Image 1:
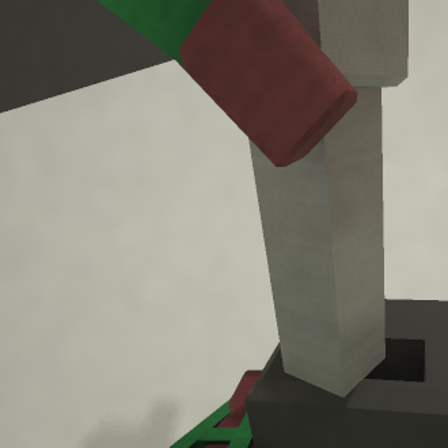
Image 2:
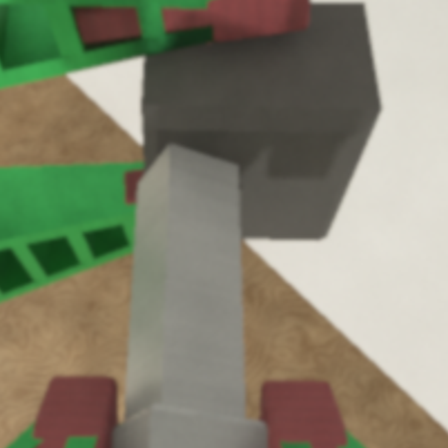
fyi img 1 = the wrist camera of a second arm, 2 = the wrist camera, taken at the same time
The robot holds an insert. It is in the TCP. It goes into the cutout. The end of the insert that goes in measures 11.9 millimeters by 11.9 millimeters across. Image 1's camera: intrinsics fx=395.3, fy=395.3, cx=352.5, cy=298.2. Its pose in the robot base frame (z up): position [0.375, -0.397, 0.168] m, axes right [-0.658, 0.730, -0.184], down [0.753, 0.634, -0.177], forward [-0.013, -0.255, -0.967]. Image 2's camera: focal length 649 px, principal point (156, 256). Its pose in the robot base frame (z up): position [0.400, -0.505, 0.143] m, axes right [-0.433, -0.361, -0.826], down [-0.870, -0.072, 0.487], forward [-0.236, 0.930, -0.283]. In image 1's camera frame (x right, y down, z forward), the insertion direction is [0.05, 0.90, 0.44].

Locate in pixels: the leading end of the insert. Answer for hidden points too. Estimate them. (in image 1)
(335, 364)
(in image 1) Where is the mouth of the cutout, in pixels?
(388, 357)
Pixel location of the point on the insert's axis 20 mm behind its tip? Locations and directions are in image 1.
(326, 249)
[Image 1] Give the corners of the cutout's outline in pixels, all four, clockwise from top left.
(358, 336), (425, 339), (425, 382), (347, 377)
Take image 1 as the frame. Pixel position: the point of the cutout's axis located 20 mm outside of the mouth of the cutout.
(387, 243)
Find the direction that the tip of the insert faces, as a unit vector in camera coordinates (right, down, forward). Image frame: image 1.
[0.05, 0.90, 0.44]
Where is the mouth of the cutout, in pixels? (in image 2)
(202, 203)
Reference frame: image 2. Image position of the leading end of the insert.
(186, 175)
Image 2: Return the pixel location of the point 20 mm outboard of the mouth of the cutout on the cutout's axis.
(202, 310)
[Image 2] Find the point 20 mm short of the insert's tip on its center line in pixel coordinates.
(185, 287)
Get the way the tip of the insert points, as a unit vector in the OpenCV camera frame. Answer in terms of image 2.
[0.04, -0.88, 0.47]
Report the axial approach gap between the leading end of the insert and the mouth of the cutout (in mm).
0.2
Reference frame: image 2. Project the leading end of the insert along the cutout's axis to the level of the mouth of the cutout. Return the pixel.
(186, 174)
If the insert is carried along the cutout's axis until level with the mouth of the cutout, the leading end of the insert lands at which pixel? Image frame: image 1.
(335, 365)
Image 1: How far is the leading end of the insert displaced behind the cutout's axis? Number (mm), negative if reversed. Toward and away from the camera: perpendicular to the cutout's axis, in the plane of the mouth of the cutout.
-1.6
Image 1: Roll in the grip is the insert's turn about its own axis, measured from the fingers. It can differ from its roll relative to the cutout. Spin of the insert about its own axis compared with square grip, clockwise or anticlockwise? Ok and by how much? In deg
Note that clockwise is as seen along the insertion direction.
28° clockwise
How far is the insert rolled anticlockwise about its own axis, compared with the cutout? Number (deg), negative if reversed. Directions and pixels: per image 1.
-26
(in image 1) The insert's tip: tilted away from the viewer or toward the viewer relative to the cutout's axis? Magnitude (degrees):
0°
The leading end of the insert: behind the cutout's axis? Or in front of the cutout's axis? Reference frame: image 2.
in front
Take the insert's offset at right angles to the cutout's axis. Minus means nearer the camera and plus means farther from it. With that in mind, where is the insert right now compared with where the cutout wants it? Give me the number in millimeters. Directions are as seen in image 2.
-8.6 mm
